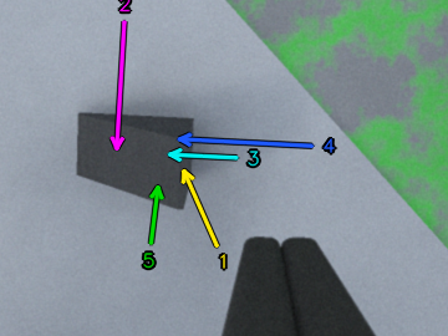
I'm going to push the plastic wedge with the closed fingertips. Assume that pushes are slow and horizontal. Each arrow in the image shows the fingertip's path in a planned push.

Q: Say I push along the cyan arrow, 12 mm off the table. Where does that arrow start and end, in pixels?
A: From (236, 157) to (170, 154)

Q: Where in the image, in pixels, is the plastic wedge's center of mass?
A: (147, 154)

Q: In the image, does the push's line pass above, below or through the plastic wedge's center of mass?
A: Through it

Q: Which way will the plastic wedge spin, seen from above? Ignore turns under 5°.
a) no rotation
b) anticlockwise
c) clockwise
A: a
